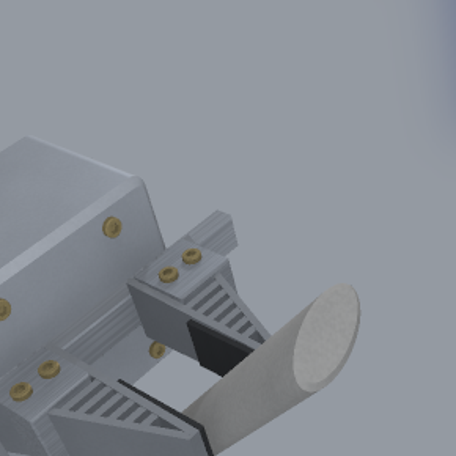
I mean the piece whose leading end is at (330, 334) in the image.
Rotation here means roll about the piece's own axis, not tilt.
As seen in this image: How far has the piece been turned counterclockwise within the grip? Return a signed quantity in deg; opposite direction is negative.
+20
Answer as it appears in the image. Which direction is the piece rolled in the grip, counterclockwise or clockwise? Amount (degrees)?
20 degrees counterclockwise
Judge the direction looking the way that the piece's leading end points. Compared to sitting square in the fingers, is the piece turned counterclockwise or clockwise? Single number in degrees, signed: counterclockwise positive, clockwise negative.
-20
